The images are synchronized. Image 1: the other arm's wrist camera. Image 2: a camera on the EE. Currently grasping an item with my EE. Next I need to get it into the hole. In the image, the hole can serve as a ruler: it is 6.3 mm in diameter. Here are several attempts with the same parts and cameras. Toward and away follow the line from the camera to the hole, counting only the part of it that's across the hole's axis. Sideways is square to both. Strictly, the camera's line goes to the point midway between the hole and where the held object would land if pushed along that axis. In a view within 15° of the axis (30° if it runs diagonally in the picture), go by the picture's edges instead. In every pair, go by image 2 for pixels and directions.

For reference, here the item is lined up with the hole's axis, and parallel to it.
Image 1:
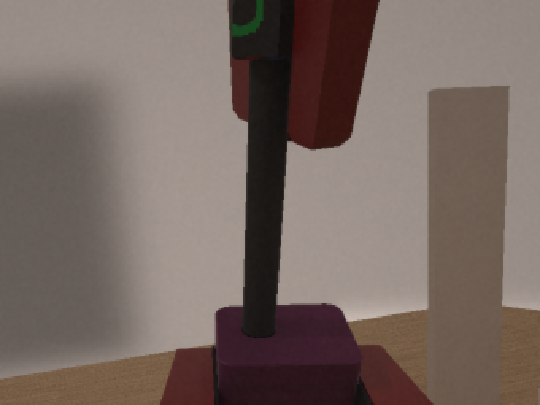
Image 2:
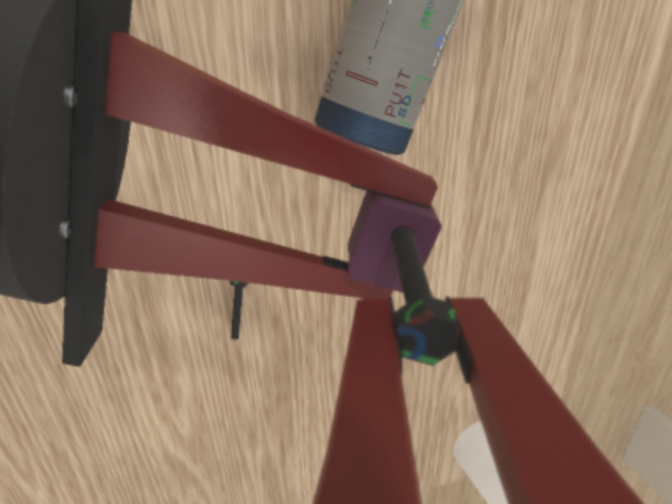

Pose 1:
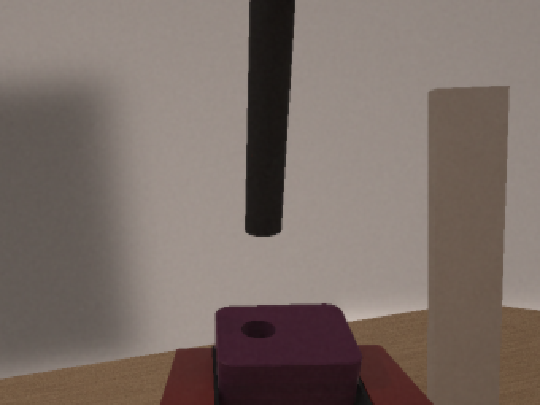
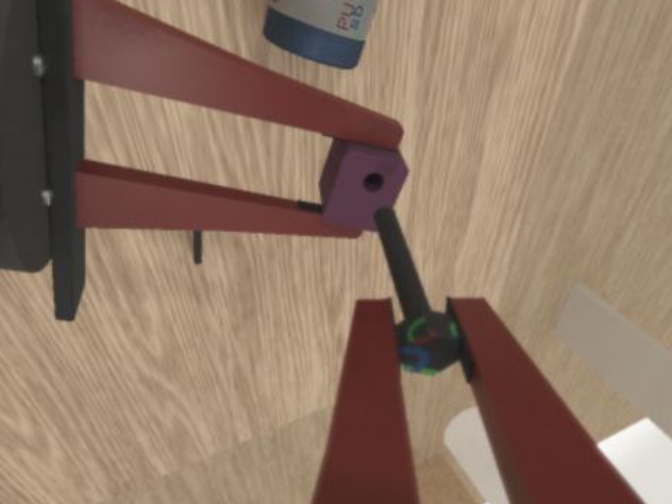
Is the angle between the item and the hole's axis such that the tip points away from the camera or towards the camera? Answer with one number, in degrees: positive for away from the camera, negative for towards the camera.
0
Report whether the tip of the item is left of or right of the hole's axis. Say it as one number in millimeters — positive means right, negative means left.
0.0
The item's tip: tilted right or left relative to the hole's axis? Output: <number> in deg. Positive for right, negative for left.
0
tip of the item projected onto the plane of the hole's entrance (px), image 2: [373, 182]

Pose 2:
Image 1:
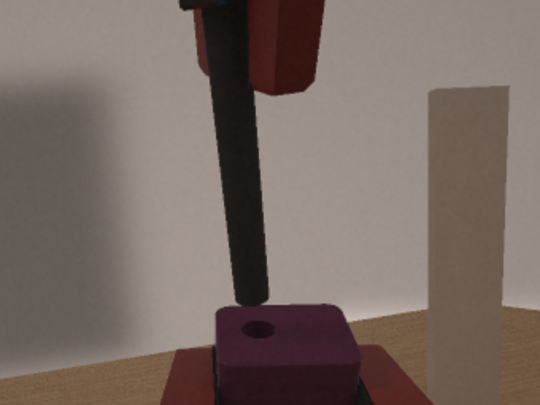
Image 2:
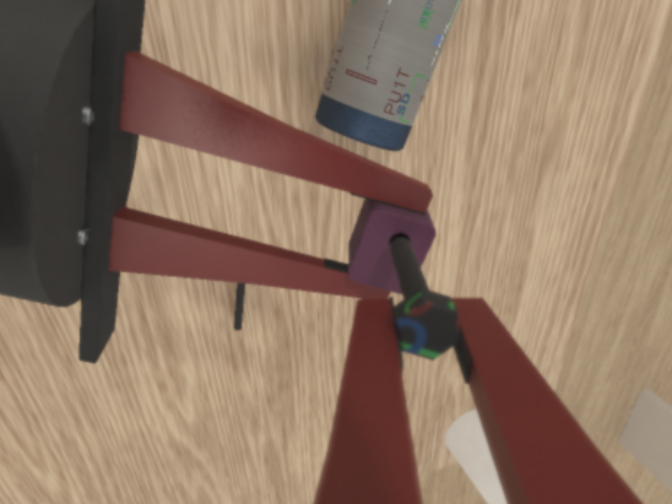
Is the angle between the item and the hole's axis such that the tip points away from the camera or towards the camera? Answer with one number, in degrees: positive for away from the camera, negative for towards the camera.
+7
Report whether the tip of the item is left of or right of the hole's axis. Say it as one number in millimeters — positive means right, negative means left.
0.0
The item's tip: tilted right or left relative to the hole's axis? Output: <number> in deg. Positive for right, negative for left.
-2
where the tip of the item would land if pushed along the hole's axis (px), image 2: [398, 237]

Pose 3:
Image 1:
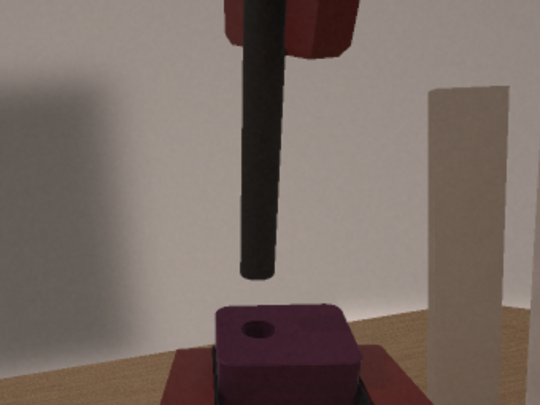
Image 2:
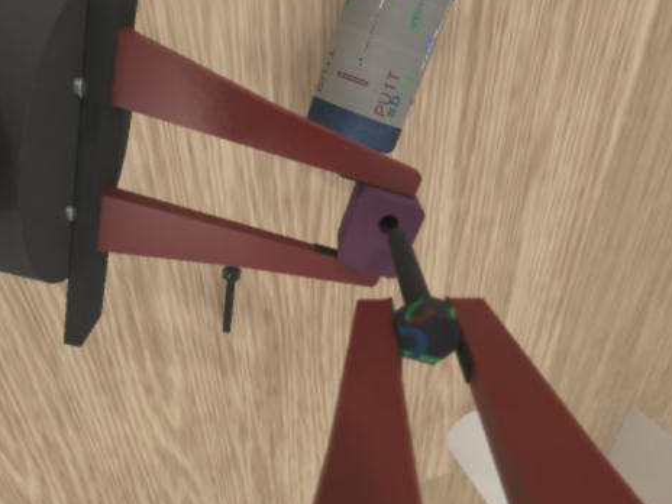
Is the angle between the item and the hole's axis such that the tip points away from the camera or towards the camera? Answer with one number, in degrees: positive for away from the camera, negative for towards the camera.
0
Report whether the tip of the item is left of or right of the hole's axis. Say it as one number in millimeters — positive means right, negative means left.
+1.5
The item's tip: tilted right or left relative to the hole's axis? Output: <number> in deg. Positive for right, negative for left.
-1
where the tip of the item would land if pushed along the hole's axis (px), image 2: [394, 225]

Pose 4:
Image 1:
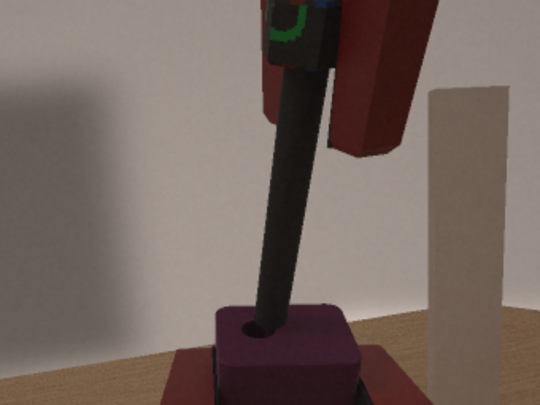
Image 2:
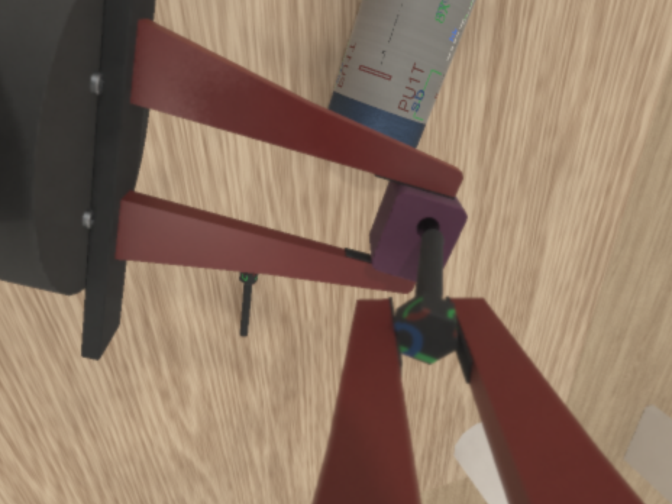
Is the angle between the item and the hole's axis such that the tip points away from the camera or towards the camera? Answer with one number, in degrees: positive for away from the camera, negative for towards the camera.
+5
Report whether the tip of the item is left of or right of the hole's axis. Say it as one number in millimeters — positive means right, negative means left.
+0.1
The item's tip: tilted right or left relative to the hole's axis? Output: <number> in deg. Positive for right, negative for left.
+9
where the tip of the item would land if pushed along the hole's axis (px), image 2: [432, 238]
